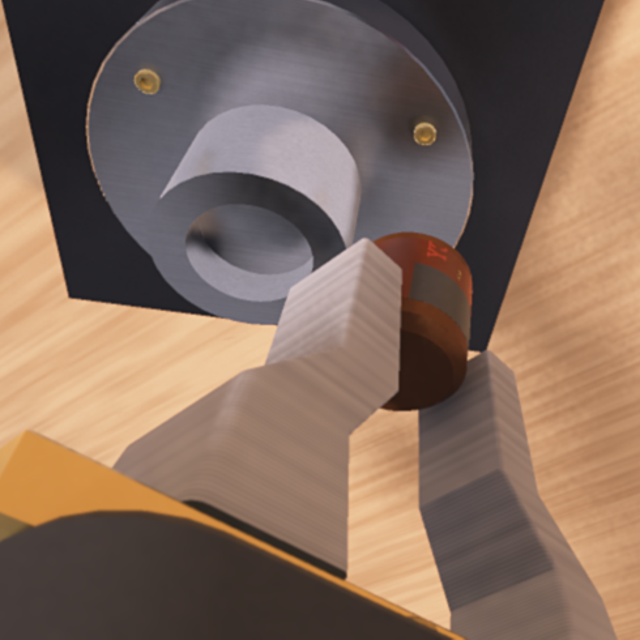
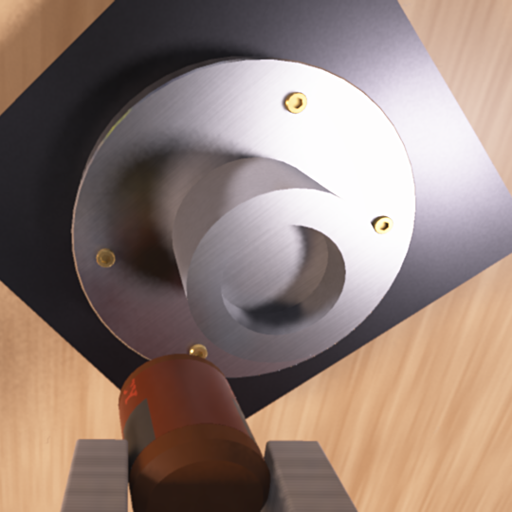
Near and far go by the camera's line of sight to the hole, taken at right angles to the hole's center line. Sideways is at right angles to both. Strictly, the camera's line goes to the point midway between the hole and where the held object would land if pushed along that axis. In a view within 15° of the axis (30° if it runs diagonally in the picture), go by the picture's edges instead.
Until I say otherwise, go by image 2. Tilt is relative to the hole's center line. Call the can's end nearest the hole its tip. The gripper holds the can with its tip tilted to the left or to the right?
The tip is tilted to the left.
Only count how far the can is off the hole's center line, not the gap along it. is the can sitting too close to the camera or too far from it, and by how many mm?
too far from the camera, 13.8 mm
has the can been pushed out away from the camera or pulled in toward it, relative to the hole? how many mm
pushed out away from the camera, 13.8 mm
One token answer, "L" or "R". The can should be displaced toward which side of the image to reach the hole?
R
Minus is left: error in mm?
-26.7 mm
